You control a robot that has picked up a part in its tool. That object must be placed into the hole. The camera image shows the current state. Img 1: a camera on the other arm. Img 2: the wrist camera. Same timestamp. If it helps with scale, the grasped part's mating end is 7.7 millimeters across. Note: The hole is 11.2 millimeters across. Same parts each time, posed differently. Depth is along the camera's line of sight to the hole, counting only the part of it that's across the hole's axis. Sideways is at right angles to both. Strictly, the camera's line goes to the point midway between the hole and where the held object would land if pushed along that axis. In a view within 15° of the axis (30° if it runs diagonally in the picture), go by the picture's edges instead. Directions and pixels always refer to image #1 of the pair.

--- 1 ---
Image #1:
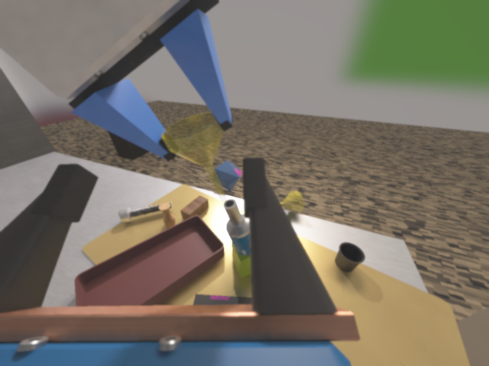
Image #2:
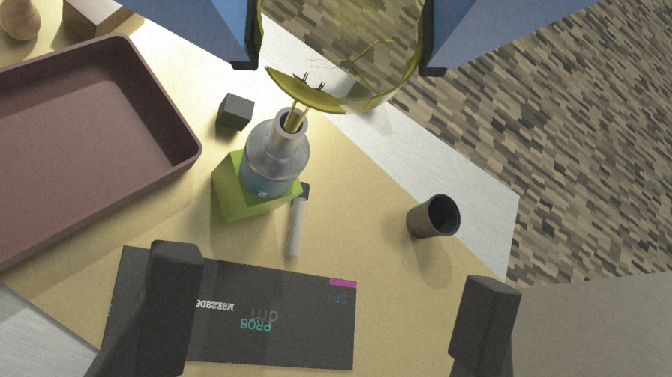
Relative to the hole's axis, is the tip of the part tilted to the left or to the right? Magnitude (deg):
0°
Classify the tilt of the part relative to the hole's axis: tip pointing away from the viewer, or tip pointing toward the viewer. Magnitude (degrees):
0°
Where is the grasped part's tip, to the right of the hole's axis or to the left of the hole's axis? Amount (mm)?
4 mm left
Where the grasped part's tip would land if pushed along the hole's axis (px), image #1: [227, 208]
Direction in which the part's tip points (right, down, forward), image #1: [0.23, 0.72, 0.65]
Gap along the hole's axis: 13 mm

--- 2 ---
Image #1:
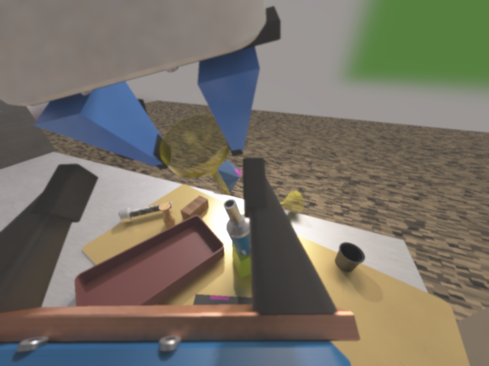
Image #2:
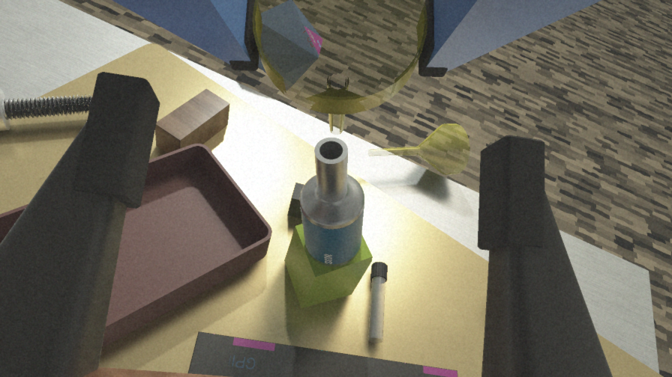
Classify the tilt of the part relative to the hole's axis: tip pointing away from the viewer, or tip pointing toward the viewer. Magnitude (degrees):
20° away
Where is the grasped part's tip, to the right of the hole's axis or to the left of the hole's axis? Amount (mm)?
2 mm right
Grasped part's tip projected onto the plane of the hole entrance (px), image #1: [231, 204]
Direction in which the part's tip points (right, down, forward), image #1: [0.19, 0.45, 0.87]
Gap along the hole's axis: 18 mm

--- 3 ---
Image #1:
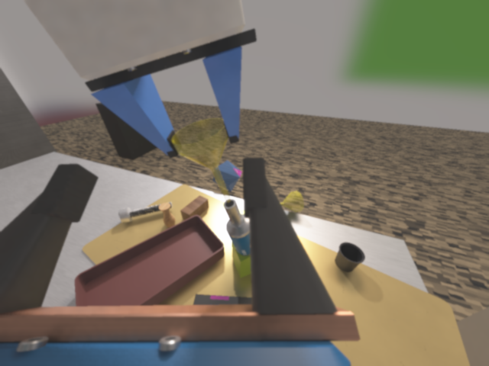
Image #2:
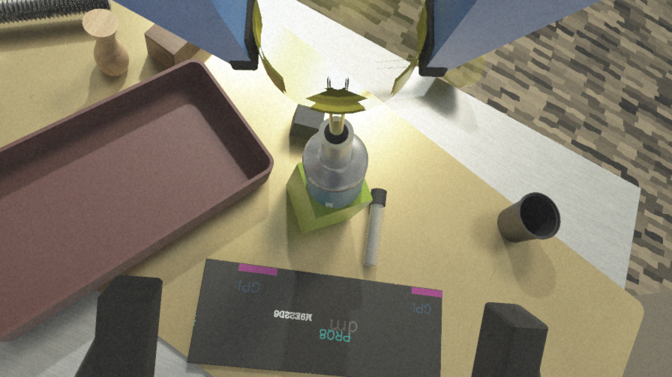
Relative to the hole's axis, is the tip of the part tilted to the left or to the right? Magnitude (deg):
0°
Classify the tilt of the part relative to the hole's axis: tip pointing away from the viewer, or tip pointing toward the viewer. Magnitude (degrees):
0°
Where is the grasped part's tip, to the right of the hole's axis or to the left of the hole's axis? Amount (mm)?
0 mm
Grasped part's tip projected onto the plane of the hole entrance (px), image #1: [229, 203]
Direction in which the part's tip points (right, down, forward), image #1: [0.23, 0.72, 0.65]
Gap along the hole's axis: 5 mm

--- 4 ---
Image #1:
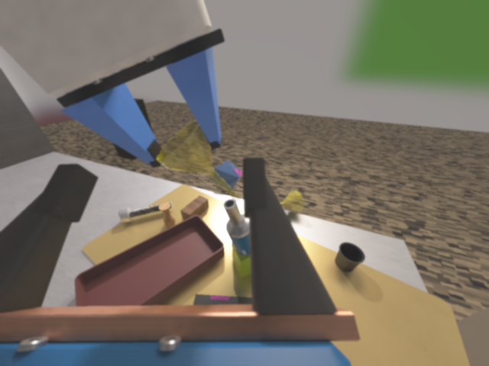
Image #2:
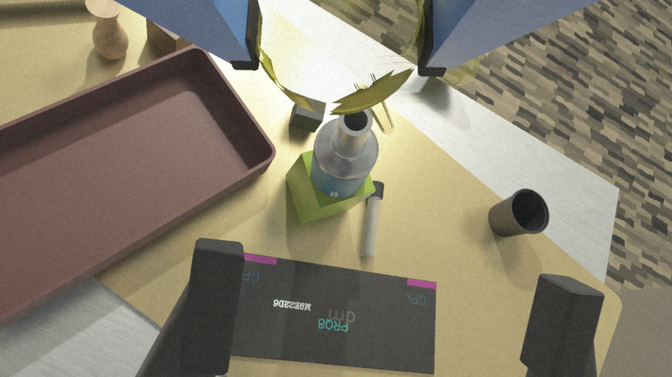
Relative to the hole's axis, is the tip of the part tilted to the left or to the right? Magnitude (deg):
19° right
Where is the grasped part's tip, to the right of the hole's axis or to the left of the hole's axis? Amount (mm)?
11 mm right
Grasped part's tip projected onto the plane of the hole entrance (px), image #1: [240, 205]
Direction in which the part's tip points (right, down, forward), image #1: [0.55, 0.61, 0.57]
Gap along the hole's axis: 11 mm
